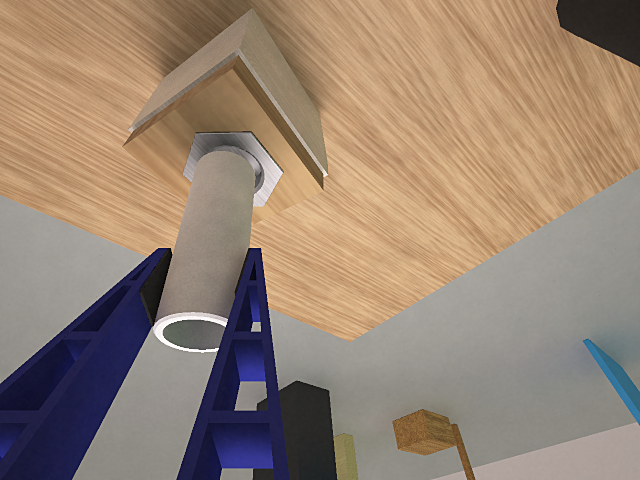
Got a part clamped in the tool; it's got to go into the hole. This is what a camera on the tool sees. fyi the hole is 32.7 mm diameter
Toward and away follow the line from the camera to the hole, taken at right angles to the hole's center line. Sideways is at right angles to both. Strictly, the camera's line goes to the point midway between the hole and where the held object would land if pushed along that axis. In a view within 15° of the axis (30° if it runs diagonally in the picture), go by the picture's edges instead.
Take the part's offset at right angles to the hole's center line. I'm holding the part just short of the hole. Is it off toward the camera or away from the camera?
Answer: It's off toward the camera.
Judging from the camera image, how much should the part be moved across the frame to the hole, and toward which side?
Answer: 3 mm toward the right
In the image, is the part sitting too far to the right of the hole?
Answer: No
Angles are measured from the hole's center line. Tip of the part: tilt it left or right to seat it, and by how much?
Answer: Right by 4°
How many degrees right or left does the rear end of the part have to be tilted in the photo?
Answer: 4° left.
